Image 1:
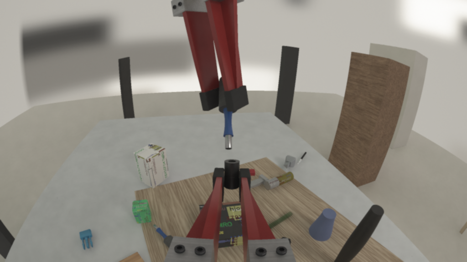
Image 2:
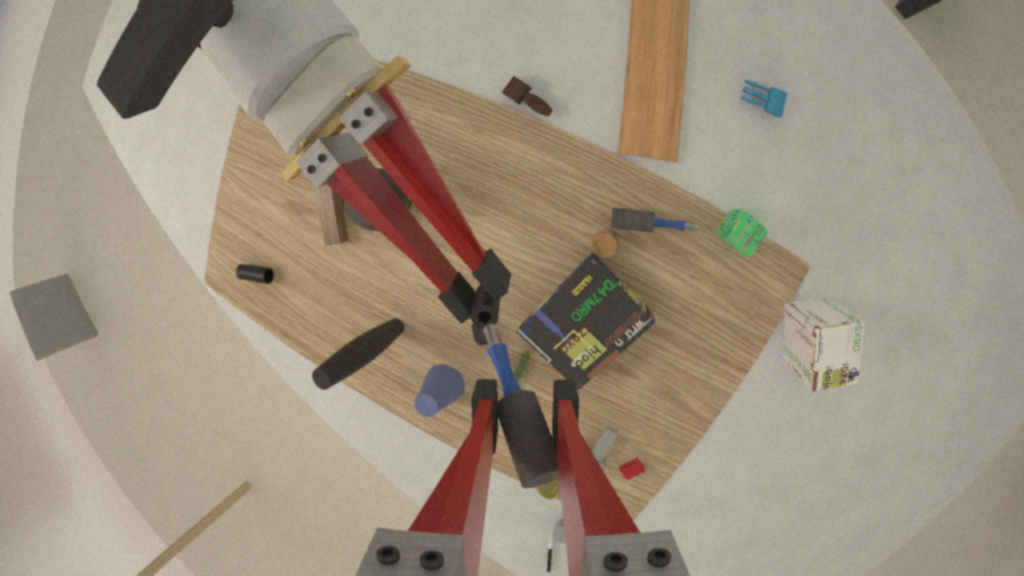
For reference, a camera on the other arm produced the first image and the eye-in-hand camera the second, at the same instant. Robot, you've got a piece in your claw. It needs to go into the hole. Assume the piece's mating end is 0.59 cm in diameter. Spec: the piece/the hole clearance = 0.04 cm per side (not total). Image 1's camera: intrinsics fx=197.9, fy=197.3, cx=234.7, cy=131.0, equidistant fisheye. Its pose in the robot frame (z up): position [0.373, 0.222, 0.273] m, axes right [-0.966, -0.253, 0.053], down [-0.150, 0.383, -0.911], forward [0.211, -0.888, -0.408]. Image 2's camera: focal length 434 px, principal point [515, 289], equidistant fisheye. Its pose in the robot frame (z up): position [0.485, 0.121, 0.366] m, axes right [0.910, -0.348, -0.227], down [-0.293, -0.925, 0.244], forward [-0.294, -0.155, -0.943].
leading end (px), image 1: [228, 148]
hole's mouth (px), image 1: [232, 161]
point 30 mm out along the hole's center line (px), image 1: [232, 126]
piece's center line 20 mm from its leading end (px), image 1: [228, 127]
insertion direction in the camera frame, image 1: [-0.02, 0.99, 0.12]
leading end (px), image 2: [489, 328]
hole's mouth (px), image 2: [484, 317]
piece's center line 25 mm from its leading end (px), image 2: [505, 374]
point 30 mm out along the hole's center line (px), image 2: [478, 354]
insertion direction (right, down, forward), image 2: [0.02, -0.46, 0.89]
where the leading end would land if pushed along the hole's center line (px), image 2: [491, 315]
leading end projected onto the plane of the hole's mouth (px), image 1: [228, 160]
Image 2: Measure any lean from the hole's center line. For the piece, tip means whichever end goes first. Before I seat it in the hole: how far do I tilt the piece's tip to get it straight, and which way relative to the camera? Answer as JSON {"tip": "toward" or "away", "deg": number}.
{"tip": "away", "deg": 19}
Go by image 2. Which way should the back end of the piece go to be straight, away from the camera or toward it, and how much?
Toward the camera, 19 degrees.
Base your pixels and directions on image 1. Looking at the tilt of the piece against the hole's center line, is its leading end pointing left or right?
right
